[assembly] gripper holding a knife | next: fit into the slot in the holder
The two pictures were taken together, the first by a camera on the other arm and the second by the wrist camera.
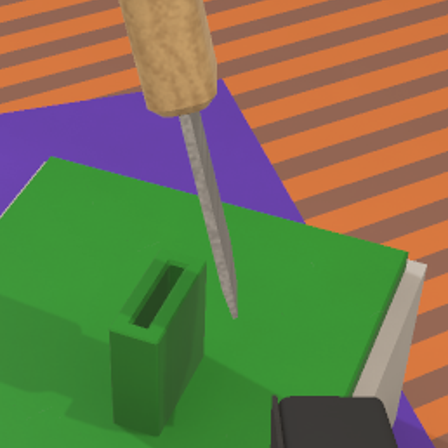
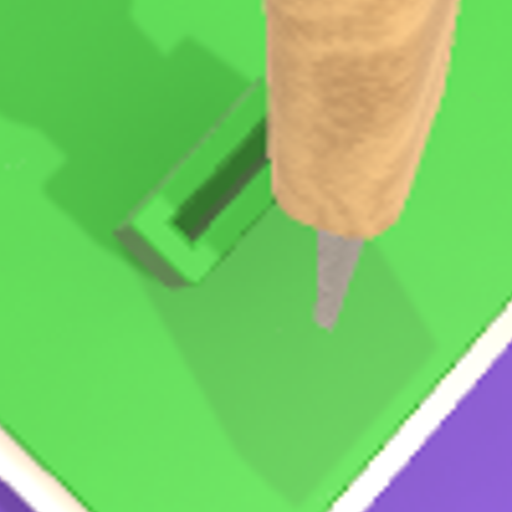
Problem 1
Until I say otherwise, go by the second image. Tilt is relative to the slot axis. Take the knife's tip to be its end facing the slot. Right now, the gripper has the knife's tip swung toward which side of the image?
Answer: Right
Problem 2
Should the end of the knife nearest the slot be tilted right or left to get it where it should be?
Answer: left
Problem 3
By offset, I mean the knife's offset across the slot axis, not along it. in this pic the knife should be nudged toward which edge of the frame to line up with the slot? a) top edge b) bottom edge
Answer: a
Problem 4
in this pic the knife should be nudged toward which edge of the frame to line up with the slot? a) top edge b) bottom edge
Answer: a
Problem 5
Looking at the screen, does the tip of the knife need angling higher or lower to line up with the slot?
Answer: Higher
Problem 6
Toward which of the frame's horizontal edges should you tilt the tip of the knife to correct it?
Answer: Toward the top edge
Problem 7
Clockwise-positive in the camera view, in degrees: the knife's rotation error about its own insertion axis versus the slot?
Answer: -22°
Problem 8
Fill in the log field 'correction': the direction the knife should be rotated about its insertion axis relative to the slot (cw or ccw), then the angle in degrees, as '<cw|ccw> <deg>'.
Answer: cw 22
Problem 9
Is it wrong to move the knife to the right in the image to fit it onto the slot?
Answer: Yes
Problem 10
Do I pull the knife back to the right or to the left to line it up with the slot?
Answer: left
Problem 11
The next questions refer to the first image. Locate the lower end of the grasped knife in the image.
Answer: (234, 299)
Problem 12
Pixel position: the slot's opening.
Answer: (159, 293)
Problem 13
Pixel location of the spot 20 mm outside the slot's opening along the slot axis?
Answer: (158, 219)
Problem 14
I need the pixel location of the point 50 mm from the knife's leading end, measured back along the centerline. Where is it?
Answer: (178, 67)
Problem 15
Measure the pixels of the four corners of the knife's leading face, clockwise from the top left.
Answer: (232, 281), (236, 280), (237, 317), (232, 318)
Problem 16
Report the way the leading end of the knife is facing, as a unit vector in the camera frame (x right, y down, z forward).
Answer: [0.21, 0.81, 0.54]
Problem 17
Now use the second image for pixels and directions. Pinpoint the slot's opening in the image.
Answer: (241, 170)
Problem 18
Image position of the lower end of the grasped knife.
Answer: (348, 271)
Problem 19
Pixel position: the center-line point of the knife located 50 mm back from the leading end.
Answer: (360, 113)
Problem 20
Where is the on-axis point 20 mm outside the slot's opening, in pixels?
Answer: (264, 158)
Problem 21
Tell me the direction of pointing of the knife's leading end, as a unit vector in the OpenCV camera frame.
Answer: [0.00, 0.44, 0.90]
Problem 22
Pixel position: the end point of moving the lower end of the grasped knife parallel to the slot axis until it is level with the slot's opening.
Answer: (341, 272)
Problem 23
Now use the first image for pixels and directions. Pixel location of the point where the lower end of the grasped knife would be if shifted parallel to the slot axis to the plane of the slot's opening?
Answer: (233, 316)
